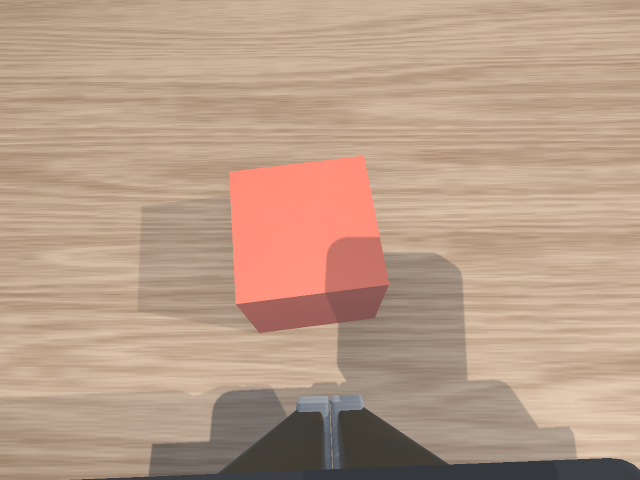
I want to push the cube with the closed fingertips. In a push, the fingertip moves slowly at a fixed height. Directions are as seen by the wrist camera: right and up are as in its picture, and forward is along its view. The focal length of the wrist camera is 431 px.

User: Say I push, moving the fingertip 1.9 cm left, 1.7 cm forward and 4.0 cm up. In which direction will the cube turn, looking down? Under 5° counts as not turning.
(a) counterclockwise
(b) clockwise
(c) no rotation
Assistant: b

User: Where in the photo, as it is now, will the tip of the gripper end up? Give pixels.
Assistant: [266, 260]

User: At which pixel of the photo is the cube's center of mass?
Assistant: [307, 250]
